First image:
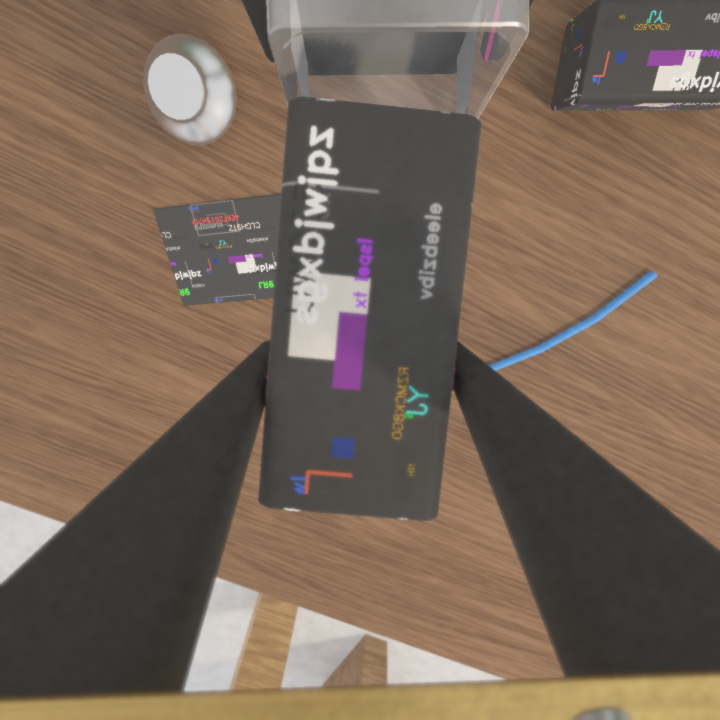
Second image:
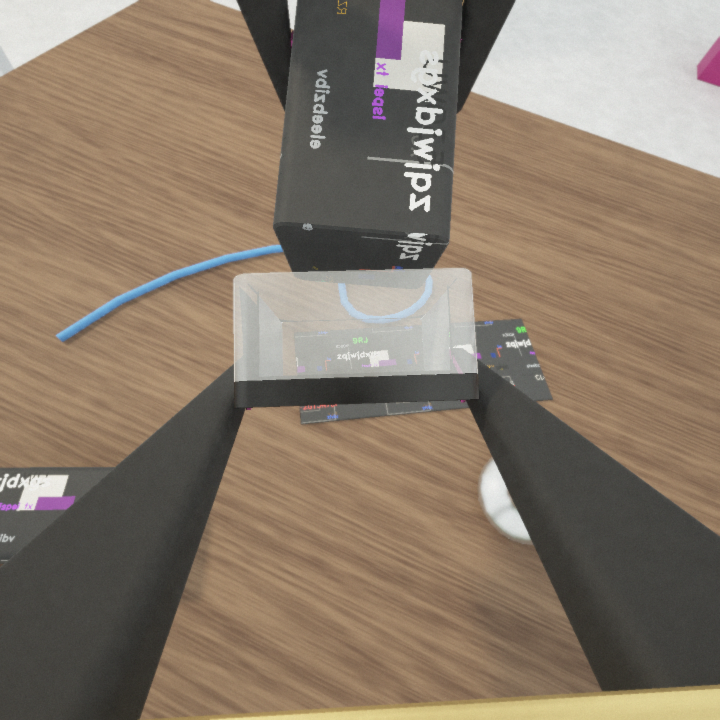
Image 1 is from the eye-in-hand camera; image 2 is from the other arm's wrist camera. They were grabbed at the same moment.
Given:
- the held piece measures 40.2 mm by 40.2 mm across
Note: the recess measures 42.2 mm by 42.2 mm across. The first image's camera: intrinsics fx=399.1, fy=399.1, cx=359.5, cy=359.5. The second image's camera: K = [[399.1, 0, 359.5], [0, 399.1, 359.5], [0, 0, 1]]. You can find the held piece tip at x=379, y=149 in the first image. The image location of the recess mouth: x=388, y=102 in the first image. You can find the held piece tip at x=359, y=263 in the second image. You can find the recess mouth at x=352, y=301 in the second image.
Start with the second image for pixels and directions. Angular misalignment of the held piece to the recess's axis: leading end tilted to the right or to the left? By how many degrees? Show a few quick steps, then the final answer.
Leading end at x=359, y=263
50 mm back along its center line: x=373, y=92
If it were straight, that would be at x=352, y=90
The difference has a component of 20.2 px to the right
At about 3.56 px/mm, that's 20.2 / 3.56 = 5.7 mm
Its back end leans asin(5.7 / 50) = 7° that way, so its leading end points to the left
Answer: 7 deg left
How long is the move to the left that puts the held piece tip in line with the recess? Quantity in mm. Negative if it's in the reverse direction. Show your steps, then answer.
Leading end at x=359, y=263, recess at x=352, y=301
Gap along the axis ≈ 10.5 mm
Pushed straight in, it lands at x=360, y=301
Its miss has a component of 8.3 px to the right
Scale that way ≈ 3.79 px/mm
Offset = 8.3 / 3.79 = 2.2 mm
Answer: 2.2
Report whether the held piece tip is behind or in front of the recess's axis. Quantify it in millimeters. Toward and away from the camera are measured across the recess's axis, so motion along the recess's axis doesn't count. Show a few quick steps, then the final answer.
The second image: leading end at x=359, y=263, recess at x=352, y=301
The first image: leading end at x=379, y=149, recess at x=388, y=102
Let g be the gap along the axis, d the offset away from the second image's camera, and s the offset to the right in the second image
s ≈ 2.2 mm
In the second image it looks 9.9 mm out along the axis: 0.97 g - 0.25 d = 9.9
In the first image it looks 9.6 mm out along the axis: 0.88 g + 0.47 d - 0.06 s = 9.6
Solving: g = 10.5 mm, d = 1.1 mm
Answer: 1.1 mm behind
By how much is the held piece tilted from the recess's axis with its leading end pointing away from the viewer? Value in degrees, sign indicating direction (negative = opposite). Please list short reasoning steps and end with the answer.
Leading end at x=359, y=263
50 mm back along its center line: x=373, y=92
If it were straight, that would be at x=352, y=90
The difference has a component of 0.9 px away from the viewer
At about 2.75 px/mm, that's 0.9 / 2.75 = 0.3 mm
Its back end leans asin(0.3 / 50) = 0° that way
Answer: 0
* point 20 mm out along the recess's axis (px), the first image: x=389, y=187
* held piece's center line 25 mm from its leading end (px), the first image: x=370, y=251
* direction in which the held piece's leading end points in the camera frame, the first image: [0.09, -0.99, -0.08]
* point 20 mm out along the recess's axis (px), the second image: x=349, y=227
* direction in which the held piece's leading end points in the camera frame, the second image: [-0.08, 0.99, -0.11]
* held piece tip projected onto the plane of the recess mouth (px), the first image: x=379, y=105
